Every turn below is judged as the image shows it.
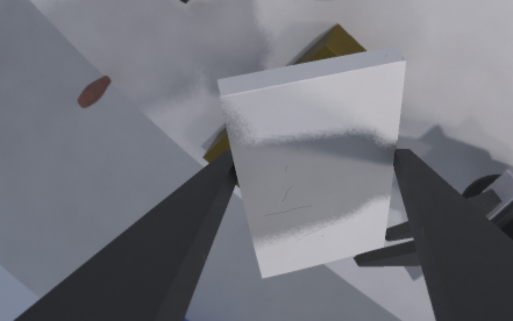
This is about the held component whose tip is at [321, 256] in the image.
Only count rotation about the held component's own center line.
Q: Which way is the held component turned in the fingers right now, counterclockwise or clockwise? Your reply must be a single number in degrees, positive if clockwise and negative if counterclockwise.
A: -17
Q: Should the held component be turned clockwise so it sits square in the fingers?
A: Yes
